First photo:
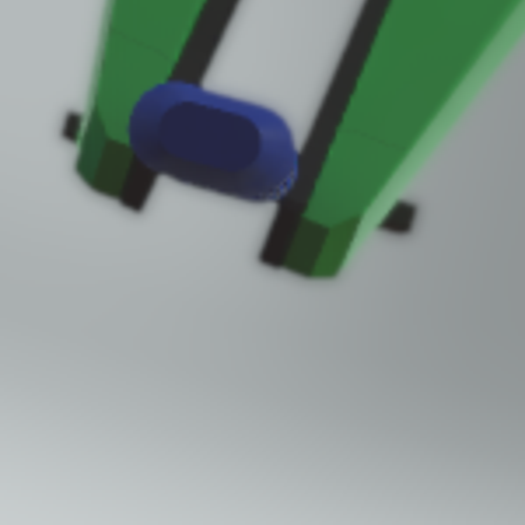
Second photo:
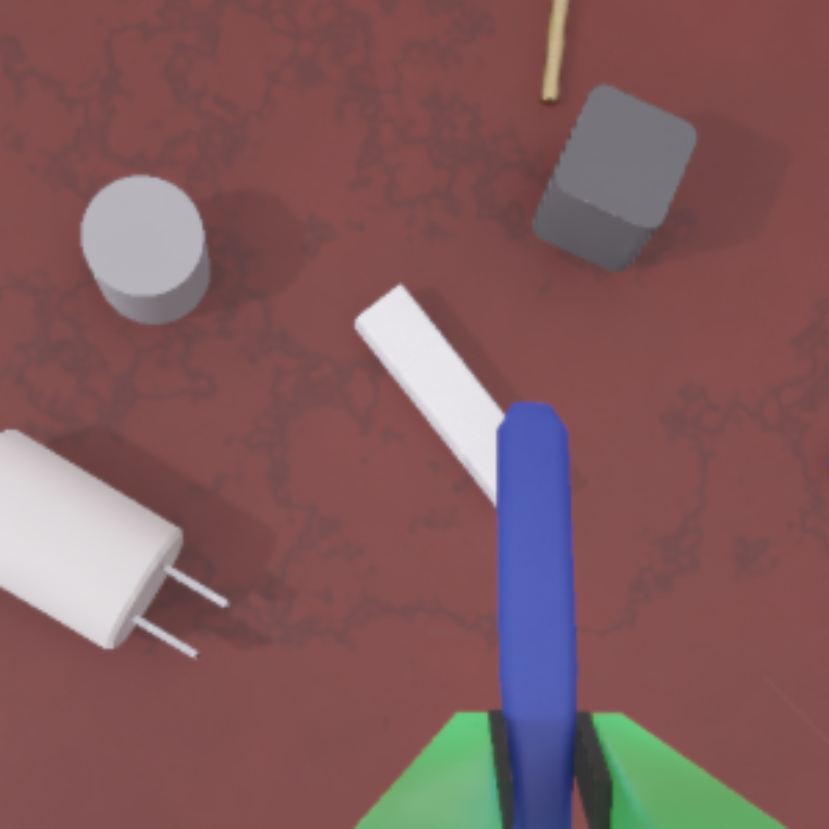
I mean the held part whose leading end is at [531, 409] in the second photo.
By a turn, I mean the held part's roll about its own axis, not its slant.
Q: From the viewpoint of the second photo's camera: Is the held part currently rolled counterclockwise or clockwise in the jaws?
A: clockwise
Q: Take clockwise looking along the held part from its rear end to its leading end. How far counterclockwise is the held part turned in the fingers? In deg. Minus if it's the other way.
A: -7
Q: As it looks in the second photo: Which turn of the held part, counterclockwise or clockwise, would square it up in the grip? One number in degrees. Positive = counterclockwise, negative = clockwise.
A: 7
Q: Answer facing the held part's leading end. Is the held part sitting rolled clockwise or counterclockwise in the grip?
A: counterclockwise
